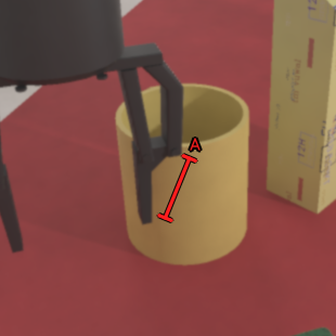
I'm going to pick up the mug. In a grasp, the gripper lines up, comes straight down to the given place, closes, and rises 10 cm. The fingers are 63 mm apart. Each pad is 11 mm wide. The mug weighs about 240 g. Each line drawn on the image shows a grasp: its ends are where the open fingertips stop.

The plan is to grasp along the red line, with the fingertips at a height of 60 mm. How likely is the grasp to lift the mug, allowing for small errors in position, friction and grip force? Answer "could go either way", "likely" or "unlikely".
likely
